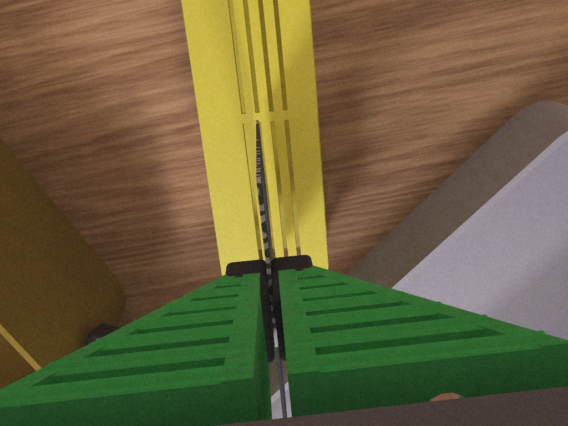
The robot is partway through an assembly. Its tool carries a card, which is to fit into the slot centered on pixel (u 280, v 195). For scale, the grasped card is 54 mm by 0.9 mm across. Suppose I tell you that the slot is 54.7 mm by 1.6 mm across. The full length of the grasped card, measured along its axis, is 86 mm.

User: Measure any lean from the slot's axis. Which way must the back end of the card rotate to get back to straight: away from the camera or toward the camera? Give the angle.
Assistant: Away from the camera, 5°

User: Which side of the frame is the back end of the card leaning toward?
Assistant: Right

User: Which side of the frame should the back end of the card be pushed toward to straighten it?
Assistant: Left

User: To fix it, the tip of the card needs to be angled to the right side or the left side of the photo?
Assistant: It needs to be angled to the right side.

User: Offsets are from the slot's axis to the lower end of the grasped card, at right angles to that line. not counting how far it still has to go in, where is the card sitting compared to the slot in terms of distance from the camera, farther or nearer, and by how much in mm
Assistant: nearer, 0.8 mm

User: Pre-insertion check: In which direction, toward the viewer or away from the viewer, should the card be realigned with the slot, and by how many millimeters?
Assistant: Away from the viewer, 0.8 mm

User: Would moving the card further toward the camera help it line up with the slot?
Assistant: No

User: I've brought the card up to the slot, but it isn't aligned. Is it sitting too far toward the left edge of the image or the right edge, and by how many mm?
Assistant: The left edge, 4.8 mm
